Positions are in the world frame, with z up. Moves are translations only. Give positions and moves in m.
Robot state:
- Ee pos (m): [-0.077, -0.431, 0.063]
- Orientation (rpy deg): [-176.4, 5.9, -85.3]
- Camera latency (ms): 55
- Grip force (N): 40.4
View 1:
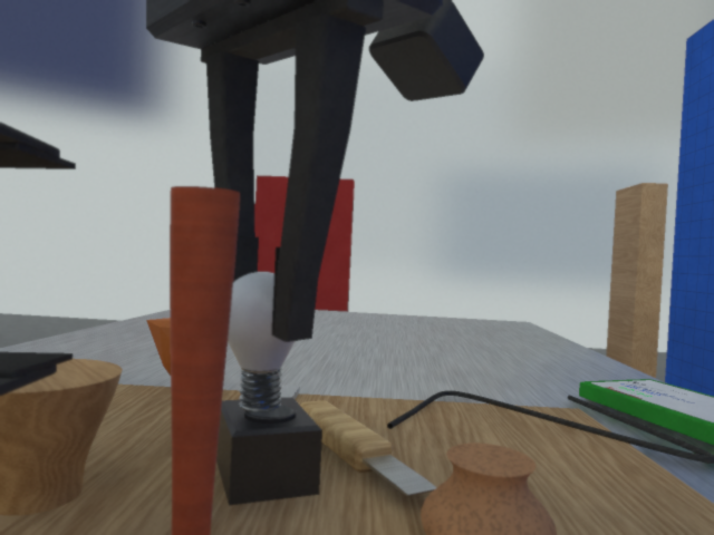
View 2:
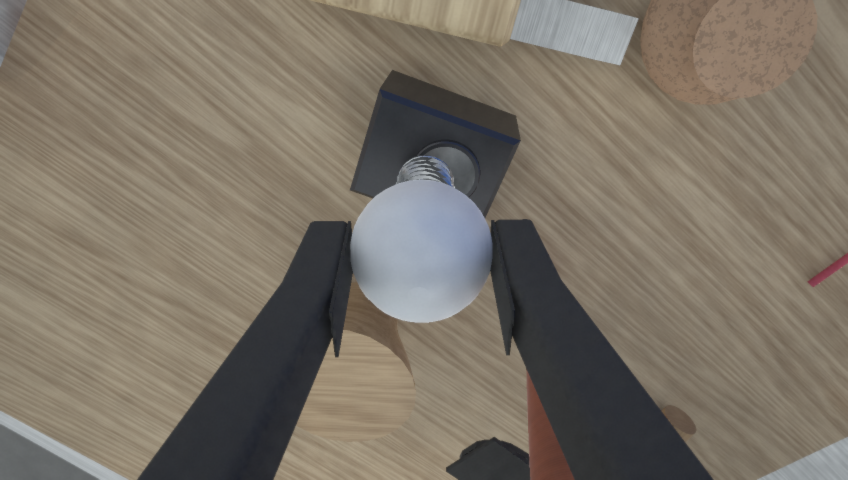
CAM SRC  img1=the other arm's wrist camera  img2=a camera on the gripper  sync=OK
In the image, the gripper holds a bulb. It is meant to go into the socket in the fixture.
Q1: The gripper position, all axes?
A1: [-0.077, -0.431, 0.063]
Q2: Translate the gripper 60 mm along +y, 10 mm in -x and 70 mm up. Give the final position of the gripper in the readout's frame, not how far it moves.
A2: [-0.087, -0.371, 0.133]
